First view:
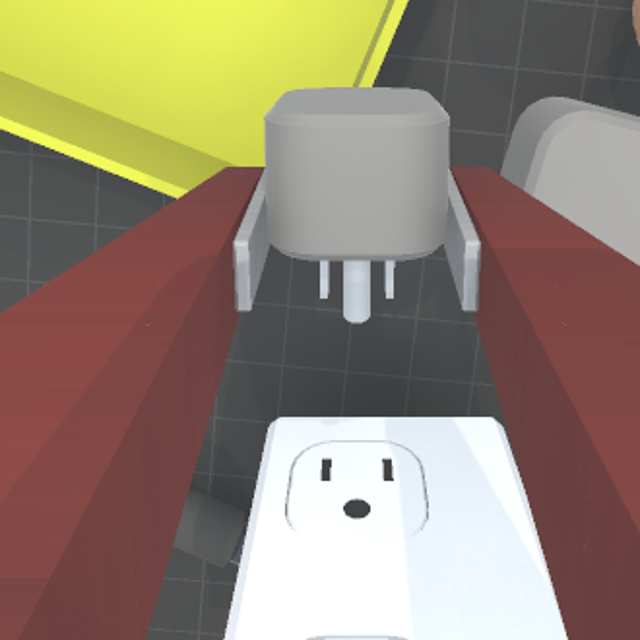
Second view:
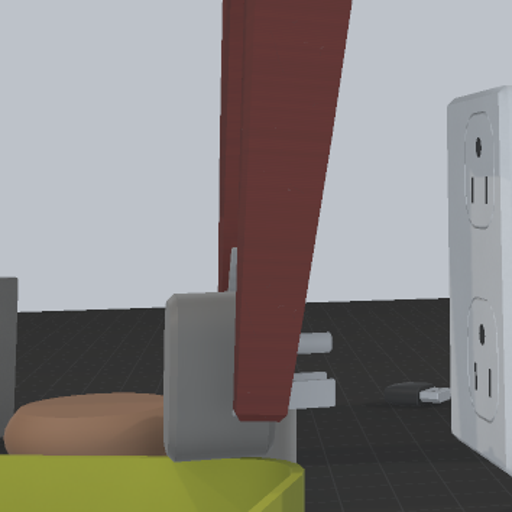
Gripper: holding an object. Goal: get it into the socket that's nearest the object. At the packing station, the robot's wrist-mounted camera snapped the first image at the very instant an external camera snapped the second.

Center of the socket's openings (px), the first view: (356, 487)
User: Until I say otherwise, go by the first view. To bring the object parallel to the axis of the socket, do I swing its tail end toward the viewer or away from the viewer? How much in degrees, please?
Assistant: 0°
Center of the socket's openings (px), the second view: (482, 358)
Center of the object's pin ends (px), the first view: (356, 304)
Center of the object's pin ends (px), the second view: (330, 366)
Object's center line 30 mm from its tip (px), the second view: (206, 373)
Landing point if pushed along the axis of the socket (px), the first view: (356, 487)
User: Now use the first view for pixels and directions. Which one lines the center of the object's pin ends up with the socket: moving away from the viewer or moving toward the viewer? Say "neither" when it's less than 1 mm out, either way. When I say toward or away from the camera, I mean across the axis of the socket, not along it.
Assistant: neither
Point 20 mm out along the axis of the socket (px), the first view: (356, 394)
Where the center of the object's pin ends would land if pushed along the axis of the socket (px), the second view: (482, 358)
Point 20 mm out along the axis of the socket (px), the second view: (405, 362)
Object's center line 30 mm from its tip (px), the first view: (356, 149)
